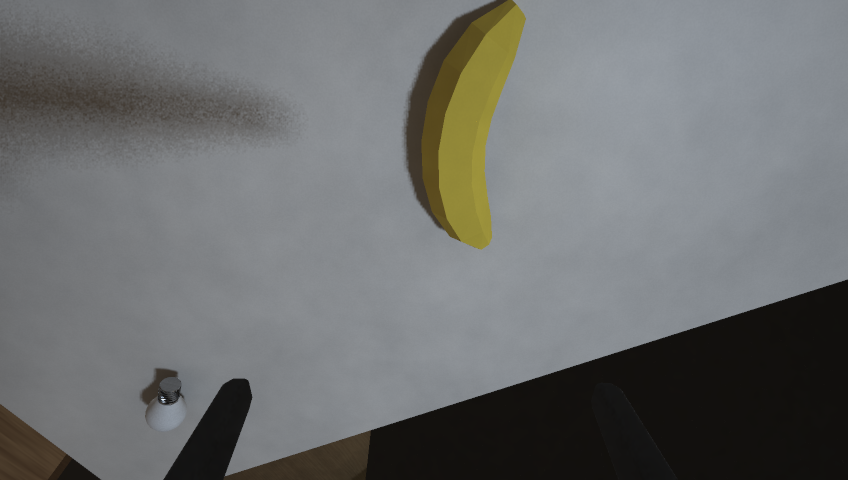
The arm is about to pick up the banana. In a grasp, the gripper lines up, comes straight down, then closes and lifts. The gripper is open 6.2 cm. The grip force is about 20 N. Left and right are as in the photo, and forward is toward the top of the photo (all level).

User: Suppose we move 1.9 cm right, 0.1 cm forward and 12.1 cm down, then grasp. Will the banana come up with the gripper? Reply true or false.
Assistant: false
